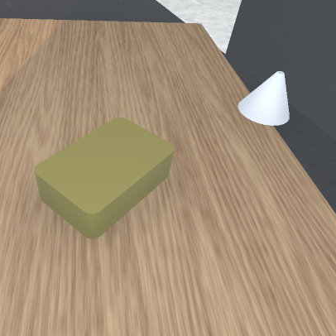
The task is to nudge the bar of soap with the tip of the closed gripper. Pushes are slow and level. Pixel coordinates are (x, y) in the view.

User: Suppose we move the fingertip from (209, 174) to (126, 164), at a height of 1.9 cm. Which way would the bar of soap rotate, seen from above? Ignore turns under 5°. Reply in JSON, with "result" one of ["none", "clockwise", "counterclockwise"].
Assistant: {"result": "counterclockwise"}
